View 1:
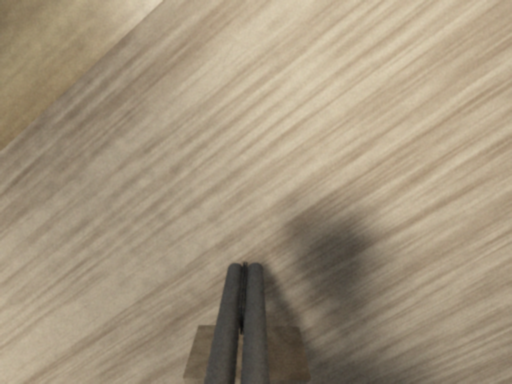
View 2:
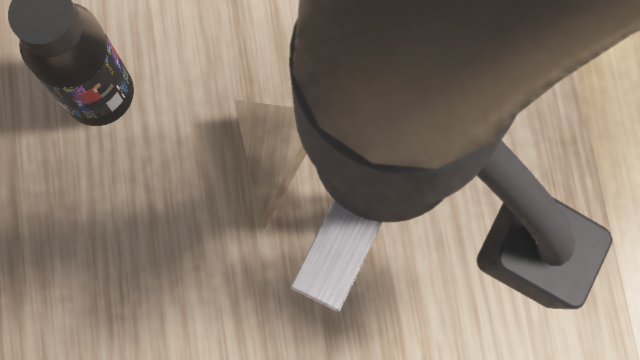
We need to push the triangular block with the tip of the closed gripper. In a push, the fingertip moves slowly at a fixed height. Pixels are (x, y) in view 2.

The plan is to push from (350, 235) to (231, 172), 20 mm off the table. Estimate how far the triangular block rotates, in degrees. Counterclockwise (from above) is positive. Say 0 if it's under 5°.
-53
